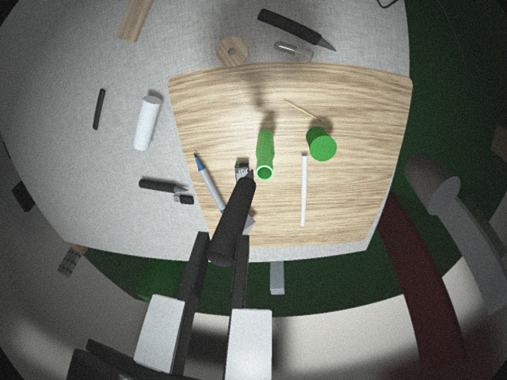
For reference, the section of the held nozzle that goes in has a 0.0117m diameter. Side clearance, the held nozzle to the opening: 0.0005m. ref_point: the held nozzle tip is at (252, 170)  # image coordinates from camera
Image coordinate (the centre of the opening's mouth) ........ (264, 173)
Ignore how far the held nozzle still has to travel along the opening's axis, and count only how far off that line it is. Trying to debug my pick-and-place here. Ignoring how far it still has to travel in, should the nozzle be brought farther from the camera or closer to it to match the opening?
Farther
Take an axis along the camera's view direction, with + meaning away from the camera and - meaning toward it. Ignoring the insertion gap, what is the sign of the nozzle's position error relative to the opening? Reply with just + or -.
-
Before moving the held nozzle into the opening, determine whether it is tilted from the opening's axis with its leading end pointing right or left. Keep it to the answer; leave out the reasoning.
right
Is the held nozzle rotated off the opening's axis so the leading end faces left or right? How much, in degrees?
right, 7°
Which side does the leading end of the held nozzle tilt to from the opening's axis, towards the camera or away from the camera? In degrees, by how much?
away, 1°
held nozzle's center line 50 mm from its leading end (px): (237, 208)
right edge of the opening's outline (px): (271, 173)
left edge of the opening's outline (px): (257, 172)
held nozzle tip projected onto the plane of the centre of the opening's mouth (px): (252, 170)
